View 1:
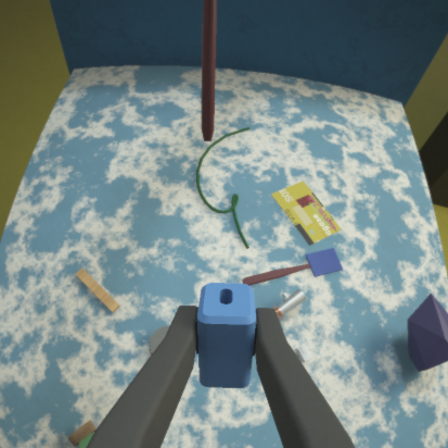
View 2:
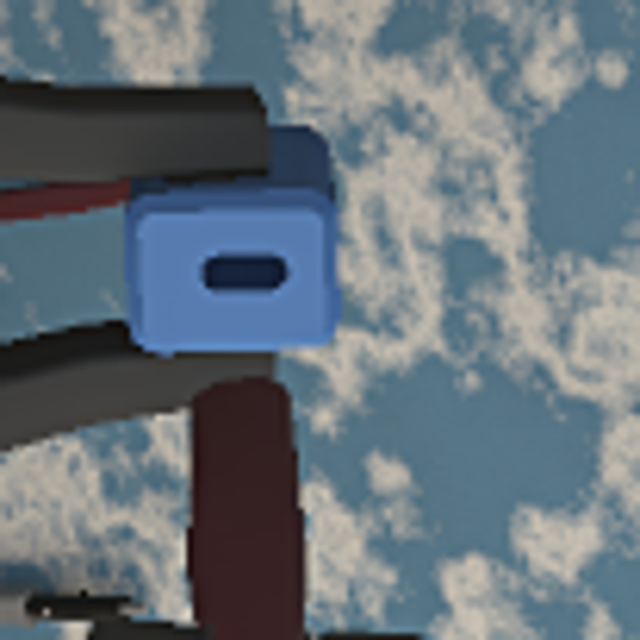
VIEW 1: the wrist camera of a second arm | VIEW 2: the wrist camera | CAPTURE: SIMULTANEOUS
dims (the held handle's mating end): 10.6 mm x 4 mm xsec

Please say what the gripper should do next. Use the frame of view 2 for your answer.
Turn the held handle 6° clockwise, as seen from its rear end. Shift the held handle 7.7 mm away from the camera. Then push it straight in.
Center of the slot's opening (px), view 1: (226, 296)
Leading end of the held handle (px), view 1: (207, 140)
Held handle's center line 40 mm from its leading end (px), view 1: (209, 25)
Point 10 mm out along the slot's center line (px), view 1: (226, 274)
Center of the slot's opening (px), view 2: (244, 273)
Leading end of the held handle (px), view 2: (239, 389)
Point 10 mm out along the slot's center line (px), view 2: (244, 297)
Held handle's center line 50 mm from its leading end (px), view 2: (249, 608)
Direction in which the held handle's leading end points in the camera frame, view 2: [0.00, -0.52, 0.85]
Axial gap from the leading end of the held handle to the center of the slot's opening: 61.8 mm
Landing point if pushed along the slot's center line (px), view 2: (243, 218)
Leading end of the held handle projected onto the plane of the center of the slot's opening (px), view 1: (207, 295)
